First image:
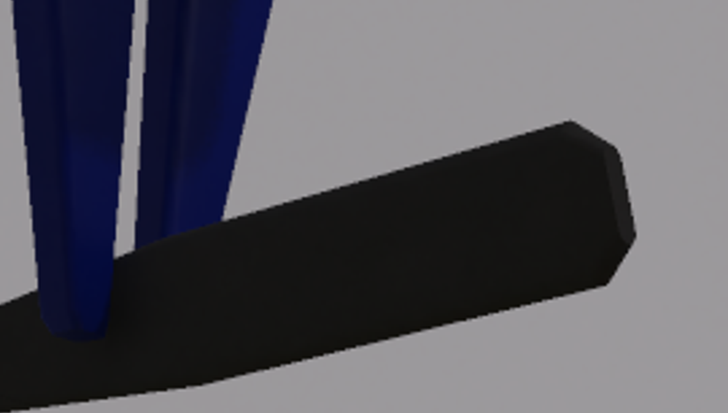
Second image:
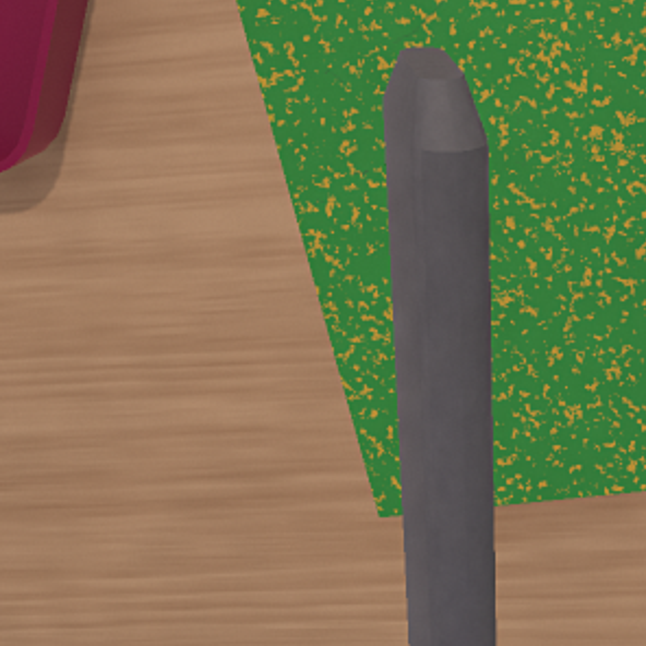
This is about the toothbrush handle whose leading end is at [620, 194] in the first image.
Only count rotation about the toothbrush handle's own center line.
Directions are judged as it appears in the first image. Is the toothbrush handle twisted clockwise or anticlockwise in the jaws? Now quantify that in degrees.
Anticlockwise, 16°

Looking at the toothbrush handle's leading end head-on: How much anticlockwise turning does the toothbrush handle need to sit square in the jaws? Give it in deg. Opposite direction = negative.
-16

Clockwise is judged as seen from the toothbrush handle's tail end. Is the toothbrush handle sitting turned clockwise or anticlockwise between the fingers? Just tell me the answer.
Clockwise

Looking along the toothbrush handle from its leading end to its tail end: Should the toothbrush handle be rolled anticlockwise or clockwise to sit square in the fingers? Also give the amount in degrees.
Clockwise, 16°
